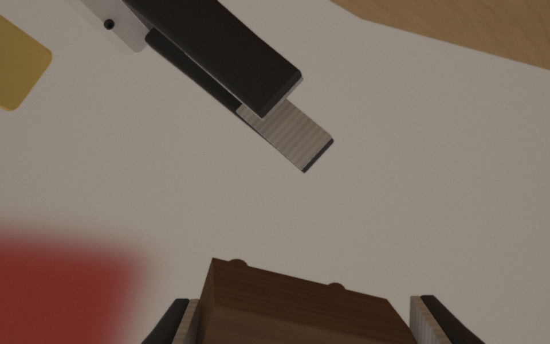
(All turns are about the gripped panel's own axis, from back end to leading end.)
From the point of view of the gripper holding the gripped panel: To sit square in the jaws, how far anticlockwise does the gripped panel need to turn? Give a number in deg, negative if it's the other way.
18
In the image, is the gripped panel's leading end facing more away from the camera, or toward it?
Away
